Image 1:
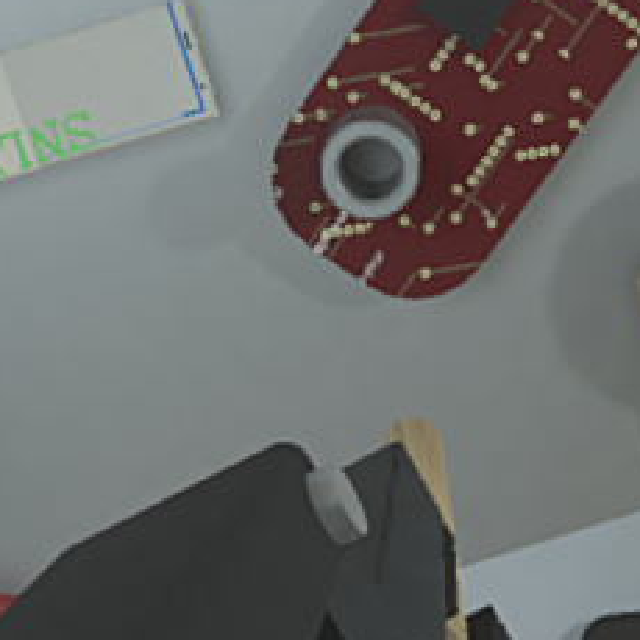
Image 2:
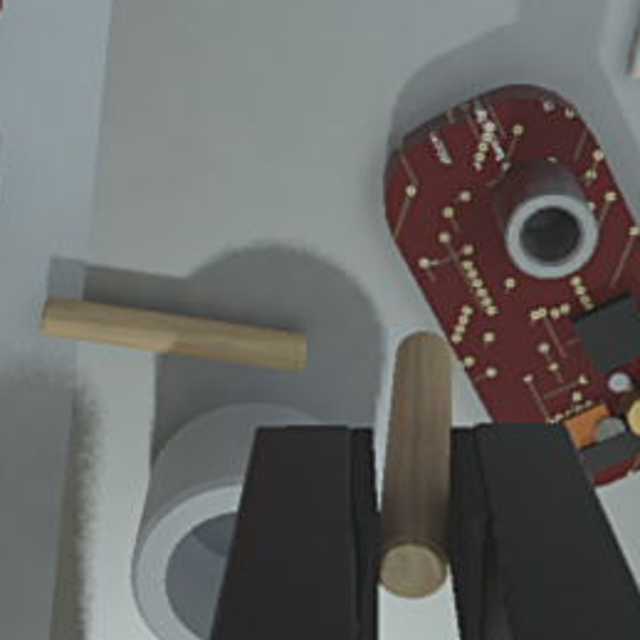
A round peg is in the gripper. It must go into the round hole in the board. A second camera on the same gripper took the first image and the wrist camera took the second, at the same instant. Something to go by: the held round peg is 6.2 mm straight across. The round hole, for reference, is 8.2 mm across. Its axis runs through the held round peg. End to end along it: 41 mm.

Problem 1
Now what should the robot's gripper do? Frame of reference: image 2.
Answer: Swing the round peg's tail end 5° right, pivoting on its tip. Shift the round peg 18.8 mm right and 10.0 mm away from the camera. Then push it straight in.
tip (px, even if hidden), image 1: (412, 442)
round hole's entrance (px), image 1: (369, 170)
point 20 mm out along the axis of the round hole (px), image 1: (364, 199)
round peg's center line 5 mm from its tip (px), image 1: (414, 462)
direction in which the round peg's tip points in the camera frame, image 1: [-0.06, -0.30, 0.95]
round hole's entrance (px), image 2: (551, 236)
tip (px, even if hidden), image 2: (424, 355)
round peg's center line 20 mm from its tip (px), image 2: (418, 444)
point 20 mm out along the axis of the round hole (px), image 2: (574, 291)
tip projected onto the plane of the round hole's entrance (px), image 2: (403, 208)
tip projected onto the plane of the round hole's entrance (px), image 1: (414, 322)
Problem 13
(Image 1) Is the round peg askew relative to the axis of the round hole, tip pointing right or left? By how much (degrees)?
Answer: 2° left
